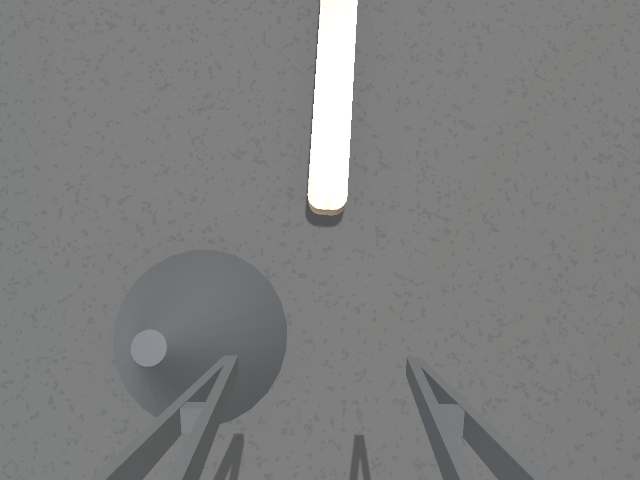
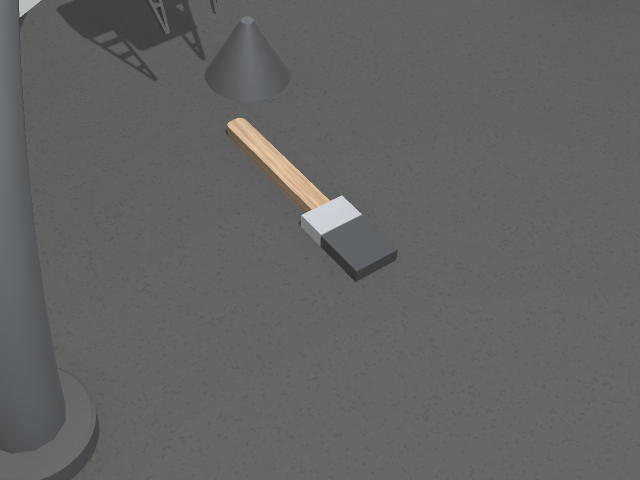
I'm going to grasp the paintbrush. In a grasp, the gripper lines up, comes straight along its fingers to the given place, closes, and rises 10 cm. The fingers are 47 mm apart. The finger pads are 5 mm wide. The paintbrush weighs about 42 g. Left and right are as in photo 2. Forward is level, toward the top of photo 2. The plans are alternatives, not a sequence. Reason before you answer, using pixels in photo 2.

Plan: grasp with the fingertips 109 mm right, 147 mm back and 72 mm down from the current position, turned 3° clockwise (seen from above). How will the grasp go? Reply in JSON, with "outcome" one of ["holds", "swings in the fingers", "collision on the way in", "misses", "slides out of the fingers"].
Open fingertips: [292, 220] and [339, 197]
Their height above the table: 6 mm
Way in: clear.
The fingers overlap it by 8 mm from their tips.
Width at the pads: 17 mm
Once gripped, the pads press on it head-on.
Weight: about 42 g
Center of mass: [314, 204]
The pads can hold that.
Answer: {"outcome": "holds"}

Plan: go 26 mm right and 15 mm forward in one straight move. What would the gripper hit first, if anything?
Path of the gripper's tip: [191, 22] to [223, 14]
Height above the table: 78 mm to 78 mm
Nothing is in the way.
Answer: Nothing

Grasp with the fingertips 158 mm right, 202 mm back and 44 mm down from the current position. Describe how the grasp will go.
Open fingertips: [359, 249] and [405, 221]
Their height above the table: 34 mm
Way in: clear.
Between the pads: nothing. They close 59 mm to the side of it.
Answer: The fingers miss it, and close on air.

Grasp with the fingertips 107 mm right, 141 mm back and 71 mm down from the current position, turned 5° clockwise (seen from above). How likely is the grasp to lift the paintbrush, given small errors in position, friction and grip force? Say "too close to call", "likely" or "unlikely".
Open fingertips: [289, 213] and [337, 191]
Their height above the table: 6 mm
Way in: clear.
The fingers overlap it by 7 mm from their tips.
Width at the pads: 17 mm
Once gripped, the pads press on it head-on.
Weight: about 42 g
Center of mass: [314, 204]
The pads can hold that.
Answer: likely

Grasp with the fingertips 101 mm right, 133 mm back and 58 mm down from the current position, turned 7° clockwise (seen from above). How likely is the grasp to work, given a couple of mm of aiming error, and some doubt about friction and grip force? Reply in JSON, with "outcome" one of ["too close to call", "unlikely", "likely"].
Open fingertips: [282, 193] and [331, 173]
Their height above the table: 20 mm
Way in: clear.
Between the pads: nothing. They close 8 mm short of it.
Answer: {"outcome": "unlikely"}
